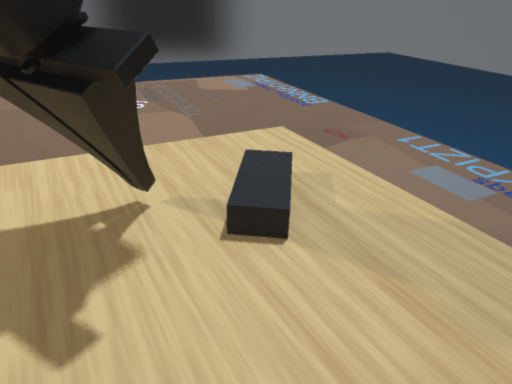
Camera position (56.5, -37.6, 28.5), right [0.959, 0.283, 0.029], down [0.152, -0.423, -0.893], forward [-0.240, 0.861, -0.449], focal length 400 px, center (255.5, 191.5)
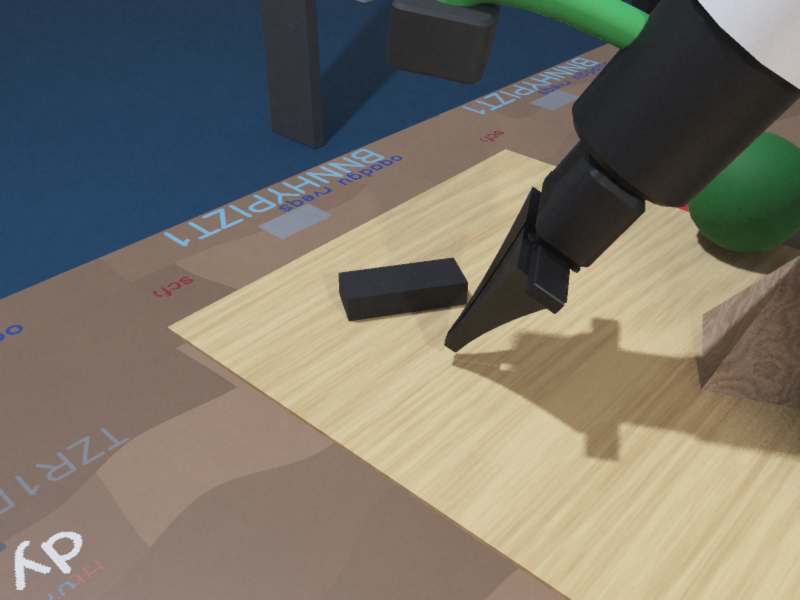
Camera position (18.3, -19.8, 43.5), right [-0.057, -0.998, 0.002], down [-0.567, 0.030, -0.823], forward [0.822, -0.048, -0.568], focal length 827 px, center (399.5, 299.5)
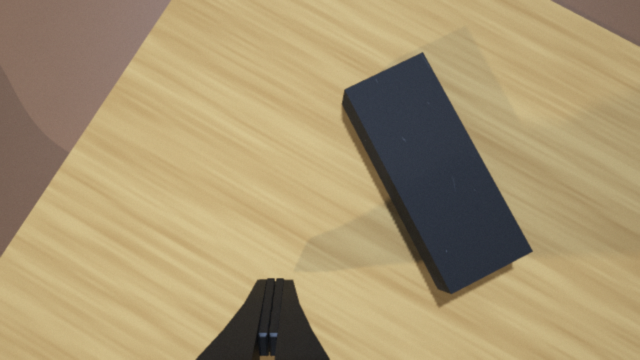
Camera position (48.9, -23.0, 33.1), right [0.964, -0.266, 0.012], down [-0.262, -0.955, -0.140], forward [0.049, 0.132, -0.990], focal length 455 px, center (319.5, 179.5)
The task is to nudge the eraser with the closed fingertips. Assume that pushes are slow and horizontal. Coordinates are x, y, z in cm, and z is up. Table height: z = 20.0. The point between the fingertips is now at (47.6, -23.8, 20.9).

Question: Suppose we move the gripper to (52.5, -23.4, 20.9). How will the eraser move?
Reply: It slides, and turns counterclockwise by about 20° (seen from above).

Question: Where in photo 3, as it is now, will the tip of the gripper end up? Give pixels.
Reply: (448, 222)

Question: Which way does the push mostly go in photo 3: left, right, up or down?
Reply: right

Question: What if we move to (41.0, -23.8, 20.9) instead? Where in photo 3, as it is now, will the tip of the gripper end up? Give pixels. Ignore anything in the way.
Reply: (26, 358)
